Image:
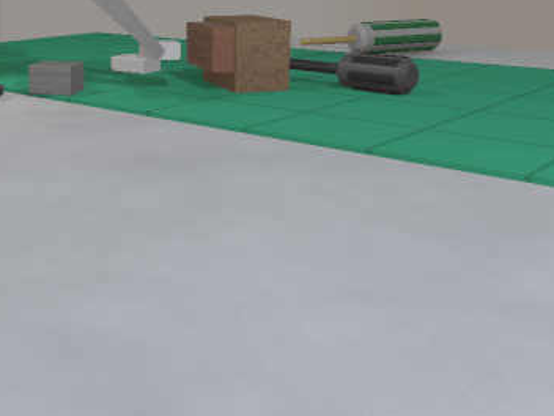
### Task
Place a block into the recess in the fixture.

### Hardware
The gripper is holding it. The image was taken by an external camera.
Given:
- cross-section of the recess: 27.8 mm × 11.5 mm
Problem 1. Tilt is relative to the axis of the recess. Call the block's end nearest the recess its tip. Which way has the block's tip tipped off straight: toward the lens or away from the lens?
Toward the lens, by 12°.
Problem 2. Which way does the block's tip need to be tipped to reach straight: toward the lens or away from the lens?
Away from the lens, by 12°.
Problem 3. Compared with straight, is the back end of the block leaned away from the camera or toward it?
Away from the camera
